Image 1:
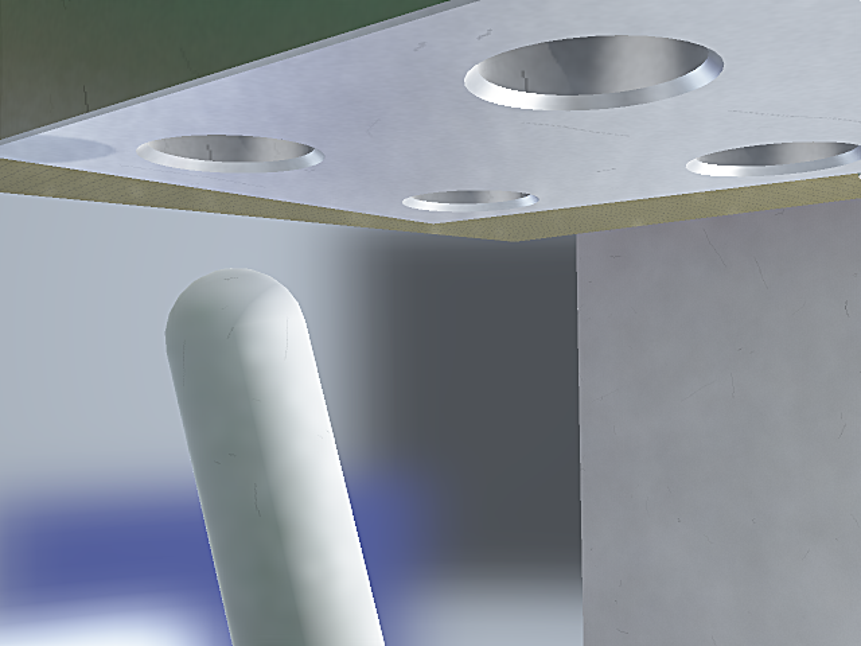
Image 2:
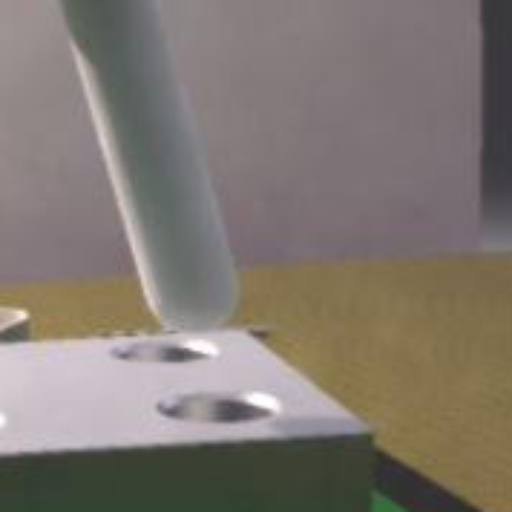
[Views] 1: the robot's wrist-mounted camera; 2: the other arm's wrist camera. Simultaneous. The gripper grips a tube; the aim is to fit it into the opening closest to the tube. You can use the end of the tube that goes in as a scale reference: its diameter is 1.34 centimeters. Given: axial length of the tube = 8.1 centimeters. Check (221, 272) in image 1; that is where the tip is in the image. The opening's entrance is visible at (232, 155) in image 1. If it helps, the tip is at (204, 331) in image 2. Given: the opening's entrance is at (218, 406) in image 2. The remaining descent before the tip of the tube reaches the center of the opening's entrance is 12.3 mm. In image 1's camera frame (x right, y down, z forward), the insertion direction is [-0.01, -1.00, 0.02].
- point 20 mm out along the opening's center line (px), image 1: (234, 351)
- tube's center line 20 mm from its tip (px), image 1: (269, 475)
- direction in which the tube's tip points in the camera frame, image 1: [-0.25, -0.96, 0.11]
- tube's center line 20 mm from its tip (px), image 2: (166, 198)
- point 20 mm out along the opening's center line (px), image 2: (217, 274)
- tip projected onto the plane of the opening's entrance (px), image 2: (204, 414)
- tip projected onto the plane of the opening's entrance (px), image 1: (220, 145)
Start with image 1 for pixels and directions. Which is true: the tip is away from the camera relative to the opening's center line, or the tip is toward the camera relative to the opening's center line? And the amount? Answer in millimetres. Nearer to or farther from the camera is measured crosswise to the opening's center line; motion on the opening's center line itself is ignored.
toward, 4.8 mm
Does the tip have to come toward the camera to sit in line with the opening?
no
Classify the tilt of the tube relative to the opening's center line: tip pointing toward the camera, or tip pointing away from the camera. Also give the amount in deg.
away, 8.2°
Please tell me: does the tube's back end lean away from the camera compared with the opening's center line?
no
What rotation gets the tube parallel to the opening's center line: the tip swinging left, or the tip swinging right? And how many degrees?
right, 12.3°
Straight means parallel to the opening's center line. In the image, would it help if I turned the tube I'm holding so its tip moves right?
Yes
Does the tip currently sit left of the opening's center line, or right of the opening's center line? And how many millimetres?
left, 1.1 mm
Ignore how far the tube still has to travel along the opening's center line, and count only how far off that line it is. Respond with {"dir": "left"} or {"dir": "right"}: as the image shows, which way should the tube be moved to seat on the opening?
{"dir": "right"}
